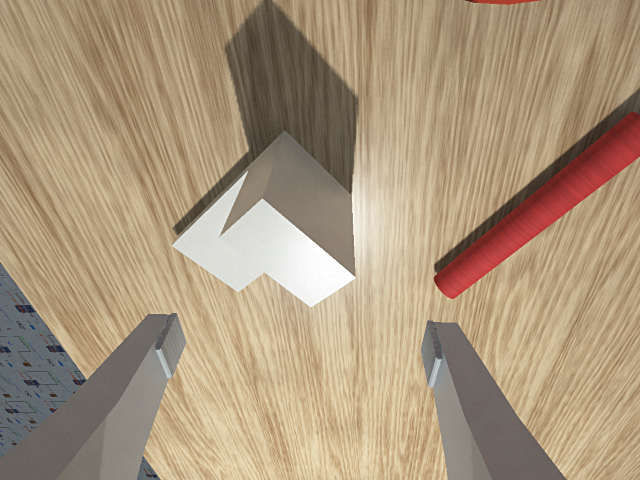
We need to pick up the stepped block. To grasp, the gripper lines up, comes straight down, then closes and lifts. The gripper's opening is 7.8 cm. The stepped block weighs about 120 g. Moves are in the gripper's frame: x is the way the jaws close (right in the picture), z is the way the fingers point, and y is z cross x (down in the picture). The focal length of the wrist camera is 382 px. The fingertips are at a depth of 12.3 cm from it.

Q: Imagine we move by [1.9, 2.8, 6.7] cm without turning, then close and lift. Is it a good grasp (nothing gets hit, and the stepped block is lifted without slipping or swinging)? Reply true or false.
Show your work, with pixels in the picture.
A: Open fingertips: [276, 262] and [430, 266]
Their height above the table: 4.1 cm
Way in: clear.
The fingers overlap it by 2.9 cm from their tips.
They meet a corner or a slope.
That's too steep for friction to hold.
Answer: false

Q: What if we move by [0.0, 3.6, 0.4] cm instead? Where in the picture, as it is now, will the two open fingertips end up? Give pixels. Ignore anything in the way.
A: [205, 381] and [407, 388]

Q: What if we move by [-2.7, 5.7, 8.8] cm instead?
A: [208, 276] and [337, 280]
